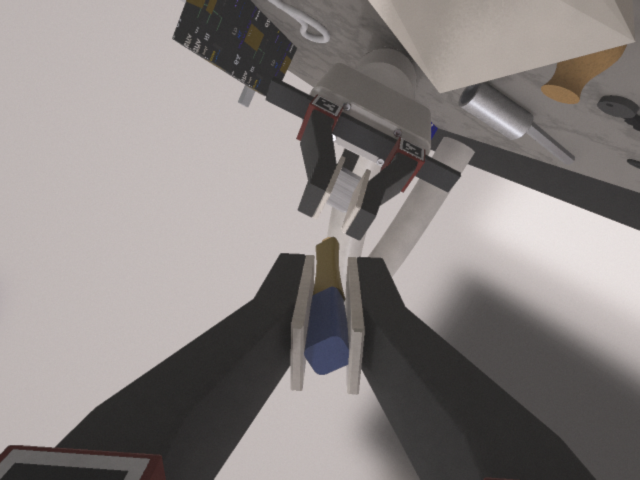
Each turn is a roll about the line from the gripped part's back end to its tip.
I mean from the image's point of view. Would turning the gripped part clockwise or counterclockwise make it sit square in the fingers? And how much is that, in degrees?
31° clockwise
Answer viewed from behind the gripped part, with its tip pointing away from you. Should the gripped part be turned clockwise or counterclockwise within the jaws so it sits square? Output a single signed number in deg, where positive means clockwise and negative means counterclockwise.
31
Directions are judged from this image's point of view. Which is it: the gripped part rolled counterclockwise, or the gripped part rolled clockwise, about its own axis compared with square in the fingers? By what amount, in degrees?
31° counterclockwise
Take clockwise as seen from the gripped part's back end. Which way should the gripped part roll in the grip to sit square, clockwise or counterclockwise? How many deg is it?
31° clockwise
